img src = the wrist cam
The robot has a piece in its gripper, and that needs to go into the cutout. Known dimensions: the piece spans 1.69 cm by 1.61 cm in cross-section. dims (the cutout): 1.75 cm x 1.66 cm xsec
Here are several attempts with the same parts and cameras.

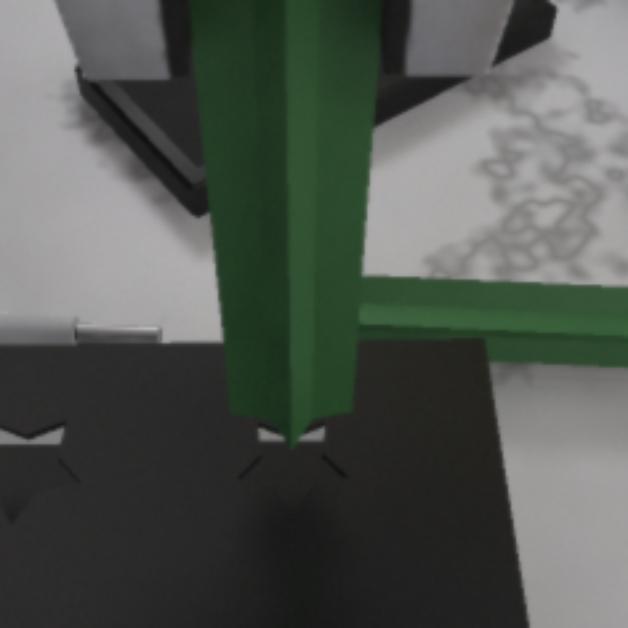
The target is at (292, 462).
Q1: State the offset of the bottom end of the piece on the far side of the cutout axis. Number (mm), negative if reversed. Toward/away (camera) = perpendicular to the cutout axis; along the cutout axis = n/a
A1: 0.0

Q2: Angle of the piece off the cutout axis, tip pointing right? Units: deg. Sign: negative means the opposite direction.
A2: 0

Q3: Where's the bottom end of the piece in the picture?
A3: (291, 397)

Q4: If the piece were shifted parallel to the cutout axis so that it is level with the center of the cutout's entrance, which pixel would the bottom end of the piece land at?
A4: (292, 462)

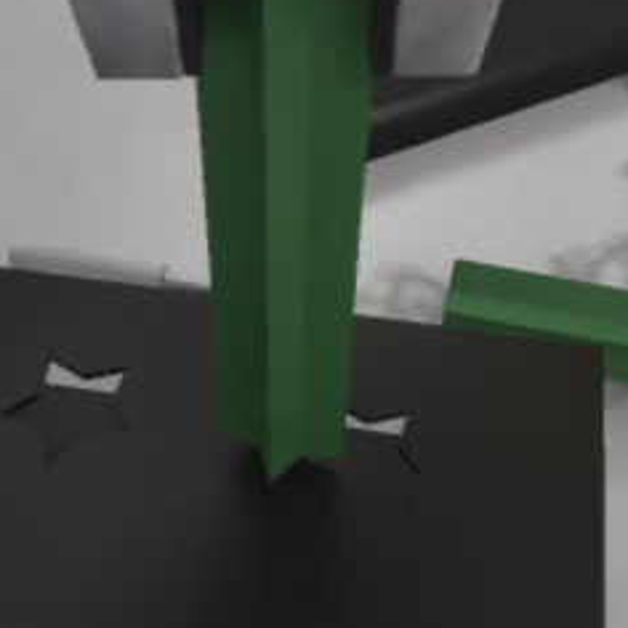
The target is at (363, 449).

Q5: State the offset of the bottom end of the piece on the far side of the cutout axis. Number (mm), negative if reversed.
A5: +0.6

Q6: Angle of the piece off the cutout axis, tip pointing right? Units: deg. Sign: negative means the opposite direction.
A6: -1

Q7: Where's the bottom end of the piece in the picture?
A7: (286, 431)

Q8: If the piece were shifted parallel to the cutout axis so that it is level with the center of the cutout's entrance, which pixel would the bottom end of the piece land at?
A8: (286, 442)

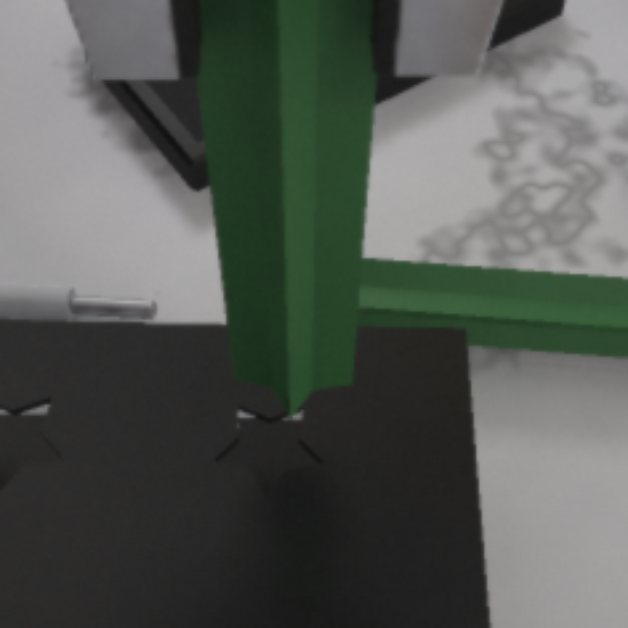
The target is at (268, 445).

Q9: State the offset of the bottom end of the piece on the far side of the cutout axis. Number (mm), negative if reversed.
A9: +2.0

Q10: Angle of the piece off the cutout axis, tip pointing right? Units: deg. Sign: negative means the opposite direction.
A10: 0

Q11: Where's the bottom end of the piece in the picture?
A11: (293, 366)

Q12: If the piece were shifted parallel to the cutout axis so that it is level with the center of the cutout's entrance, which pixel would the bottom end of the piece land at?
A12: (294, 433)

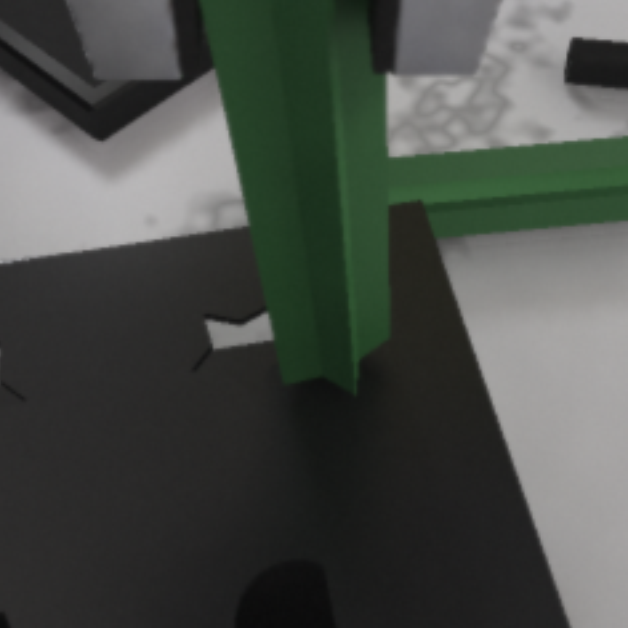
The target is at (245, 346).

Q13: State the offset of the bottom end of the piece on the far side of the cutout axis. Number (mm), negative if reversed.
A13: -2.5

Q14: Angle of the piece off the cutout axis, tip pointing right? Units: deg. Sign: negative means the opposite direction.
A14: +4

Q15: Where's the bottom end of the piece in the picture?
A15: (329, 347)

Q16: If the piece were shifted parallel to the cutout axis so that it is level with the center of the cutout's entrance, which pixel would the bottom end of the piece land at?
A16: (328, 356)

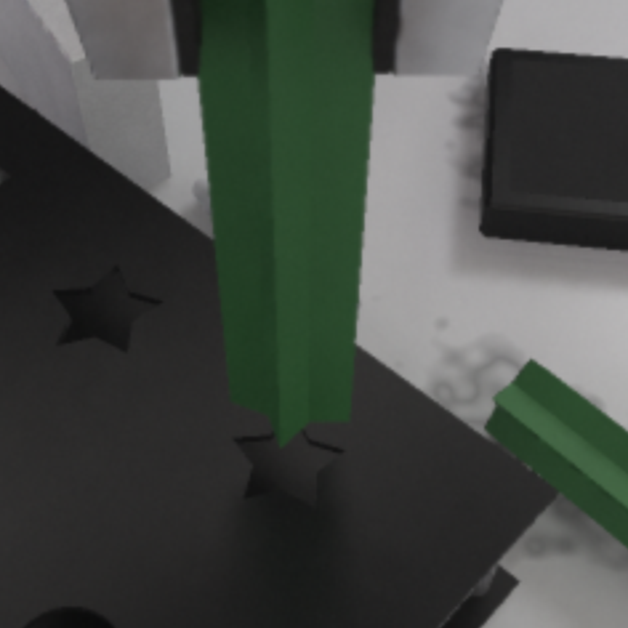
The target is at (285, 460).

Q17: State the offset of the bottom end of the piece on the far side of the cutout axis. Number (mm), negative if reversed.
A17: +2.5

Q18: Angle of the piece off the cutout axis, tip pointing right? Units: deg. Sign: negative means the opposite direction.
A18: 0

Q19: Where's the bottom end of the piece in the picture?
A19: (293, 397)

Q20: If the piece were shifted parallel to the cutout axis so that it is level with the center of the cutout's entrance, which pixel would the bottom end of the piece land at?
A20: (294, 445)

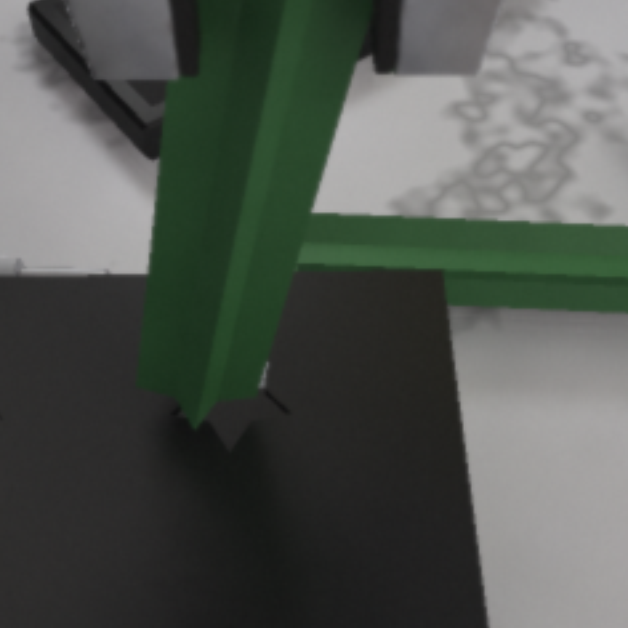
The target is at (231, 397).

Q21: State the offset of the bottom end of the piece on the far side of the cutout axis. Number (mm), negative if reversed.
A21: +1.4

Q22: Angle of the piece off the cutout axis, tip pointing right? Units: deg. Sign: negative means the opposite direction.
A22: -10

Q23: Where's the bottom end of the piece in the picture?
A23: (197, 377)

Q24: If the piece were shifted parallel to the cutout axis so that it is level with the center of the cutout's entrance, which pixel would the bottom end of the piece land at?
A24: (199, 393)

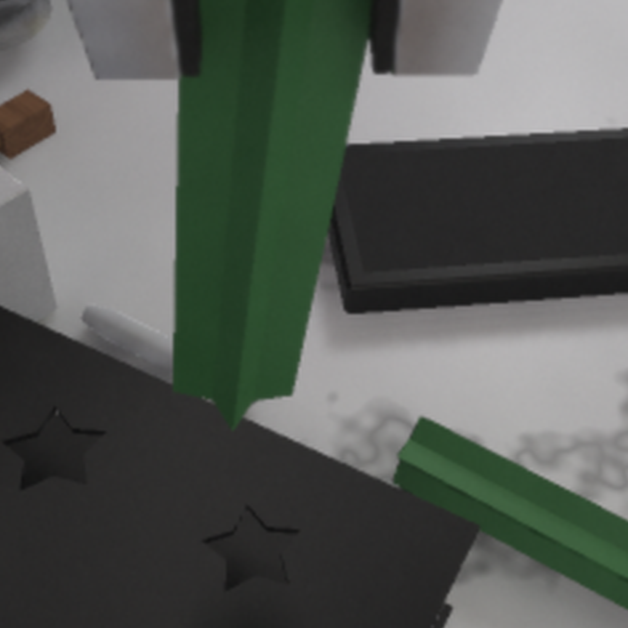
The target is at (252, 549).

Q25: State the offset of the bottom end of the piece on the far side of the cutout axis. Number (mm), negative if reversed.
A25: +4.4

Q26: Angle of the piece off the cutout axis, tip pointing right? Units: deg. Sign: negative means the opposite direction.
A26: -5

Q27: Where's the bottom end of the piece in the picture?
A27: (232, 378)

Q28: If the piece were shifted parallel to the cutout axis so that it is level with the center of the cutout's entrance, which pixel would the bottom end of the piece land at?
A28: (238, 527)

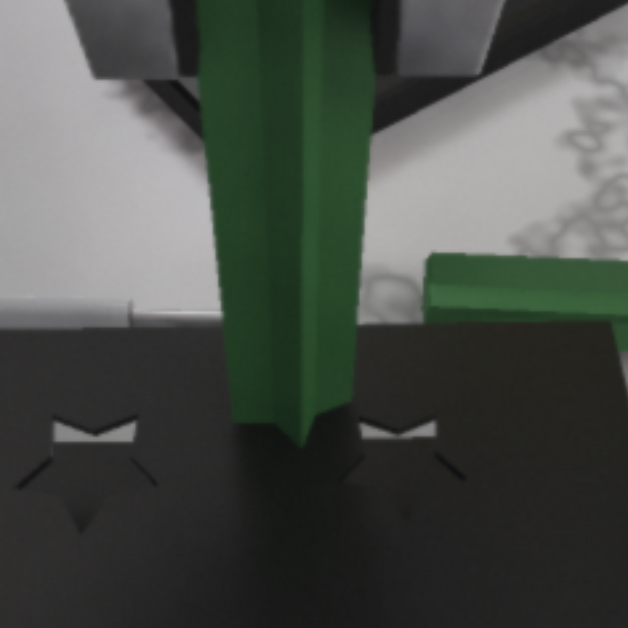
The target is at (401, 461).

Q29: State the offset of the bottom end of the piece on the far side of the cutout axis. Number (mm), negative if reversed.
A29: +9.1

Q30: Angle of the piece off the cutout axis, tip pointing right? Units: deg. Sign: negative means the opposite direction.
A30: 0

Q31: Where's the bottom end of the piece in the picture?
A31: (288, 397)

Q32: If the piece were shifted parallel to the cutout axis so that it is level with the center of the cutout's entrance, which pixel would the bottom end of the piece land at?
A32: (288, 398)
